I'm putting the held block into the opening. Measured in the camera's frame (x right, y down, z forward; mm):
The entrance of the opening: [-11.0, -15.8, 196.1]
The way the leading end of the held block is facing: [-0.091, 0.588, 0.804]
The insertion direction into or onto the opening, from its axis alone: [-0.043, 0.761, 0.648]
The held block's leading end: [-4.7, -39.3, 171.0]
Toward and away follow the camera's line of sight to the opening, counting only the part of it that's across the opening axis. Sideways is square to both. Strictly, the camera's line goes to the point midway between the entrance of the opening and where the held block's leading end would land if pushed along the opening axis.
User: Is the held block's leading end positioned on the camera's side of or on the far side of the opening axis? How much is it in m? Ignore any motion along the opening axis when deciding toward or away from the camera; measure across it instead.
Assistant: 0.0040 m to the camera's side
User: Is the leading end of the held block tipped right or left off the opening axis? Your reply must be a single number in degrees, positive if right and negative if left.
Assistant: -3
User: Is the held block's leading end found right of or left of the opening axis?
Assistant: right
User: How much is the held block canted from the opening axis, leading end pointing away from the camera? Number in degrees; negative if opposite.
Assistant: +13
